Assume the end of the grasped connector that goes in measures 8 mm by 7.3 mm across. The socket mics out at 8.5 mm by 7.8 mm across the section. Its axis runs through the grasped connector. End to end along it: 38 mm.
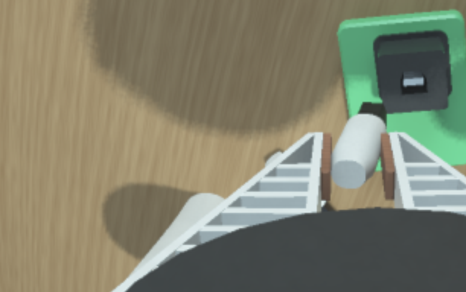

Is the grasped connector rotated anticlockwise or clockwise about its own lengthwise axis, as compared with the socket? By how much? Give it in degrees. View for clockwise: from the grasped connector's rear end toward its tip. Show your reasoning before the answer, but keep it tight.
Across its tip, its midline runs from (358, 113) to (387, 115)
Matched to the socket, that would run from (358, 115) to (387, 113)
So it's rolled about 6° clockwise
Answer: 6° clockwise

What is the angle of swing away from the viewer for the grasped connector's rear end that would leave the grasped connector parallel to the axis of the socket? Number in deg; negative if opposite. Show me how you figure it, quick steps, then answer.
Tip at (372, 114)
30 mm back along its center line: (354, 159)
If it were straight, that would be at (367, 169)
The difference has a component of 8.1 px toward the viewer
At about 3.65 px/mm, that's 8.1 / 3.65 = 2.2 mm
Its rear end leans asin(2.2 / 30) = 4° that way, so its tip points away from the viewer
Answer: 4

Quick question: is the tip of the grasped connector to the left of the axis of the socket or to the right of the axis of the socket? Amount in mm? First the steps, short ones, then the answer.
Tip at (372, 114), socket at (413, 82)
Gap along the axis ≈ 31.5 mm
Pushed straight in, it lands at (377, 71)
Its miss has a component of 36.5 px to the left
Scale that way ≈ 3.11 px/mm
Offset = 36.5 / 3.11 = 11.7 mm
Answer: 11.7 mm left

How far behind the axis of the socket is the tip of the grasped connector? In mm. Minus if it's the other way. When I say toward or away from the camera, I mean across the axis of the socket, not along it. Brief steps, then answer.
Tip at (372, 114), socket at (413, 82)
Gap along the axis ≈ 31.5 mm
Pushed straight in, it lands at (377, 71)
Its miss has a component of 9.5 px toward the viewer
Scale that way ≈ 2.87 px/mm
Offset = 9.5 / 2.87 = 3.3 mm
Answer: -3.3
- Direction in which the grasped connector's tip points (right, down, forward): [0.19, -0.36, 0.91]
